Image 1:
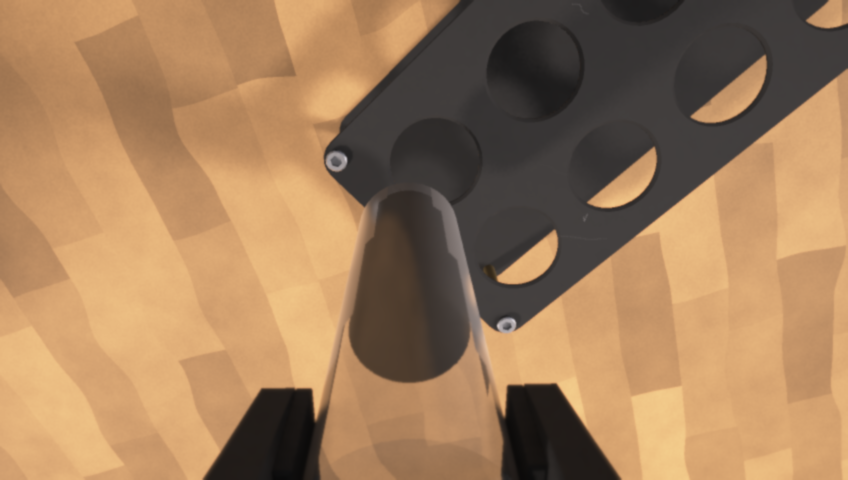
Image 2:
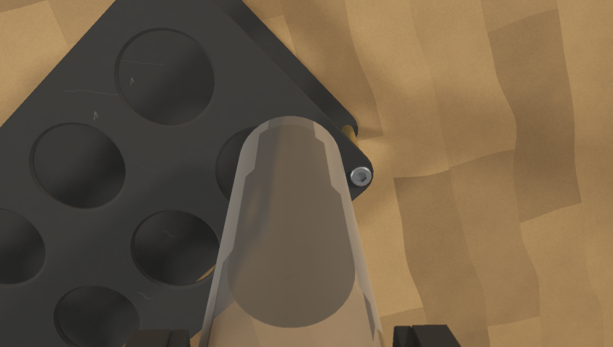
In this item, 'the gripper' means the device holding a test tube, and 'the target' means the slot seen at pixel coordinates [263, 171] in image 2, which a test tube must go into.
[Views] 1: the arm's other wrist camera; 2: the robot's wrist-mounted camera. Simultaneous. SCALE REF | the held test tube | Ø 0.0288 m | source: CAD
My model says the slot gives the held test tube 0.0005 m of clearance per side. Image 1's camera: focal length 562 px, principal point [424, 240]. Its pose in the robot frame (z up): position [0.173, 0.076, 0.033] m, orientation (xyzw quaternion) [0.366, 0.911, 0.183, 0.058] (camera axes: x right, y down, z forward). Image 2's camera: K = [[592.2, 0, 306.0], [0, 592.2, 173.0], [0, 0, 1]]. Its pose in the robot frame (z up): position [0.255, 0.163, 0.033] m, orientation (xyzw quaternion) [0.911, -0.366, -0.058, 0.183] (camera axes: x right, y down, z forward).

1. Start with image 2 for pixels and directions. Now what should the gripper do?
Shift the test tube 0.8 cm to the left and 1.3 cm away from the viewer. Then slide it straight in.
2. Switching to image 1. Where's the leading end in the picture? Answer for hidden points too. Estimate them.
[408, 228]
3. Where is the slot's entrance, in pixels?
[434, 163]
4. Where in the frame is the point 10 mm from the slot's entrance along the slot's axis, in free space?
[436, 171]
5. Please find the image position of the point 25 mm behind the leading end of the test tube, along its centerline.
[408, 263]
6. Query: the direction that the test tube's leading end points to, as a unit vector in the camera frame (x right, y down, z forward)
[-0.03, -0.38, 0.93]
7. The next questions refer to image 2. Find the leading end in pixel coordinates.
[290, 163]
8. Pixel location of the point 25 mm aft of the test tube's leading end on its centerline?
[290, 201]
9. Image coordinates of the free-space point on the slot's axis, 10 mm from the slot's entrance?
[262, 183]
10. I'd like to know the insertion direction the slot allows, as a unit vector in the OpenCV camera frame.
[-0.03, -0.38, 0.93]
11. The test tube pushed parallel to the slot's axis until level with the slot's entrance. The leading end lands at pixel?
[289, 134]
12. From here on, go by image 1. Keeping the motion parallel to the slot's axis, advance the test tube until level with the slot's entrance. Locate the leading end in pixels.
[408, 200]
